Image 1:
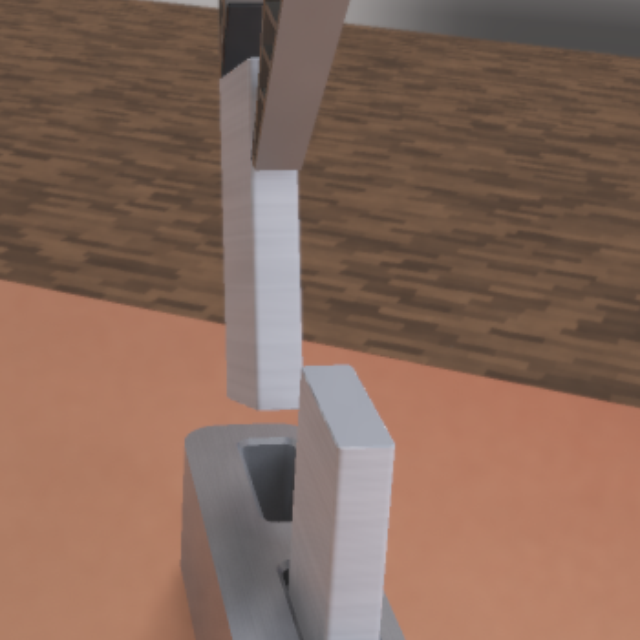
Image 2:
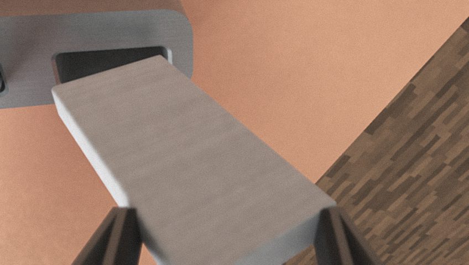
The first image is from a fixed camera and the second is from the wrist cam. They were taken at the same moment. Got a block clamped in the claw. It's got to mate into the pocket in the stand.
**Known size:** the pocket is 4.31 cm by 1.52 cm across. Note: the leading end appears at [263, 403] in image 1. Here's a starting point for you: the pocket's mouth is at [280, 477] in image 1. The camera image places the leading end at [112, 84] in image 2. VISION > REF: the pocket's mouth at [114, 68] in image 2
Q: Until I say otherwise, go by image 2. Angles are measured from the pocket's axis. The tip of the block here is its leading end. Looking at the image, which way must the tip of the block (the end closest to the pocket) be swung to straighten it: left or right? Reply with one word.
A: right
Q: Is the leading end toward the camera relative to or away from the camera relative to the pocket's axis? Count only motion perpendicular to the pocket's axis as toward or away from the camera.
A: Toward
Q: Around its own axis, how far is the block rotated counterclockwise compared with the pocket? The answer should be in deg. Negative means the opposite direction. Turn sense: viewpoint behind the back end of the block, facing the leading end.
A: 3
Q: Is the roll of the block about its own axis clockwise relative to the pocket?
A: No
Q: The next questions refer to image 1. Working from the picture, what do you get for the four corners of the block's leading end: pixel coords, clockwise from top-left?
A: [226, 397], [269, 395], [304, 408], [256, 411]
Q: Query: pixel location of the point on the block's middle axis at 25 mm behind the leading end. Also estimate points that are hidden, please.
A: [261, 306]
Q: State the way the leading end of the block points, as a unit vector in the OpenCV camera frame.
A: [0.03, 1.00, -0.05]
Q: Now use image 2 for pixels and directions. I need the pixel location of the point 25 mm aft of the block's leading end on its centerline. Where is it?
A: [144, 119]
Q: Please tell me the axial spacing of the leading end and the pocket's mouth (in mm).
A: 22.3
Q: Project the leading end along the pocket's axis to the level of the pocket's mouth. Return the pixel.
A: [110, 55]
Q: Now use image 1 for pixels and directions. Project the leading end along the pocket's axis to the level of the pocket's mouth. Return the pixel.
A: [259, 480]
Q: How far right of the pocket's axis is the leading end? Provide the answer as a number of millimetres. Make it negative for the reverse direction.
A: -5.6
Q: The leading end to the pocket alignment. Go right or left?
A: Right
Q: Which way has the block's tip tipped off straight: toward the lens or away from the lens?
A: Toward the lens, by 20°.
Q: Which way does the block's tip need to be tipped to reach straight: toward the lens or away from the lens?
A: Away from the lens, by 20°.
